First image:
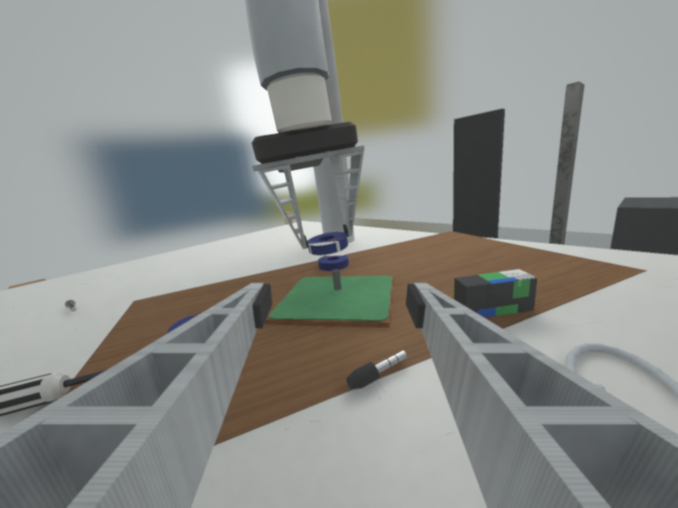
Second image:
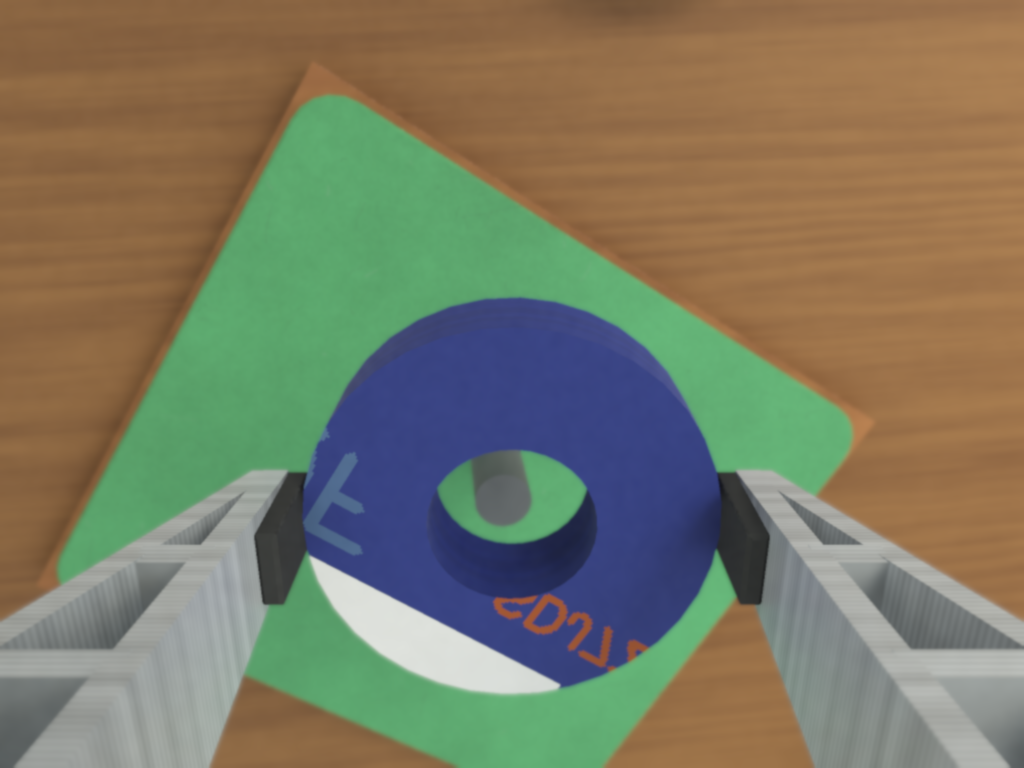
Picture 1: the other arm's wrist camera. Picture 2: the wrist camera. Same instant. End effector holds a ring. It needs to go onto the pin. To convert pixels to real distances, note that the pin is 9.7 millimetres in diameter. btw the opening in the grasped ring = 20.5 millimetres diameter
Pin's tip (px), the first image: (335, 270)
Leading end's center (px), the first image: (328, 247)
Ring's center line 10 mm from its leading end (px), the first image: (327, 240)
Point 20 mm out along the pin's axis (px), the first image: (333, 255)
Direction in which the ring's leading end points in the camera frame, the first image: [0.17, 0.92, 0.34]
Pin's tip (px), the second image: (503, 500)
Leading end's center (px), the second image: (511, 477)
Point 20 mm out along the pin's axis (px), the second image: (513, 562)
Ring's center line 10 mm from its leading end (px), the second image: (511, 514)
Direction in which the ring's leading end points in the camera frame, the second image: [0.00, -0.36, 0.93]
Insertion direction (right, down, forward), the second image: [-0.09, -0.32, 0.94]
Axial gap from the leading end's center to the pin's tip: 25.4 mm
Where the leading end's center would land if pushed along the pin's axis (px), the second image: (498, 411)
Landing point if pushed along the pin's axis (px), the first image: (330, 267)
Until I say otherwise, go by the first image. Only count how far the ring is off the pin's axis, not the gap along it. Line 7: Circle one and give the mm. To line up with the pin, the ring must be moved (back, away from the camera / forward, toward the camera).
Forward, toward the camera, 15.5 mm
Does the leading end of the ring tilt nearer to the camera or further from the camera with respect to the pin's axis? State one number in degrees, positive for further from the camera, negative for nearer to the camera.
4
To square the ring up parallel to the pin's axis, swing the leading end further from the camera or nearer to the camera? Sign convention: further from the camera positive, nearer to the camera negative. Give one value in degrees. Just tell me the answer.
-4
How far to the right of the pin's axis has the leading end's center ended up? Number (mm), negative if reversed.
-5.3
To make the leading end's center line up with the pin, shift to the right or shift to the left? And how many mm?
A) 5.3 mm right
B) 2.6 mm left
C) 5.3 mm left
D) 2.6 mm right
A
